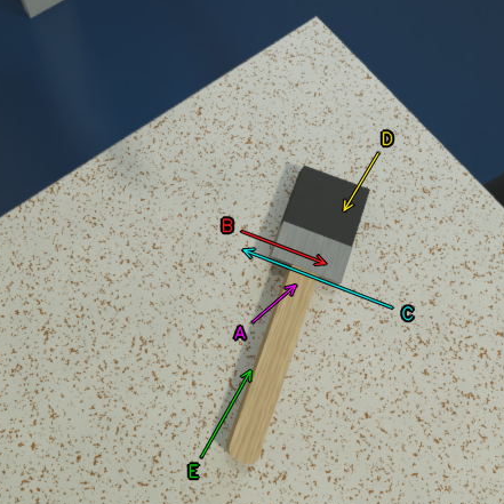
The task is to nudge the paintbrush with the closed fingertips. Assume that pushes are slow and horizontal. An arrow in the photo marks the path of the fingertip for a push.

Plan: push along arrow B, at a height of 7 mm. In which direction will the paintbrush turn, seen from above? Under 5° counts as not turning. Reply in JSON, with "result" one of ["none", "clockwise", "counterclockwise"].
{"result": "clockwise"}
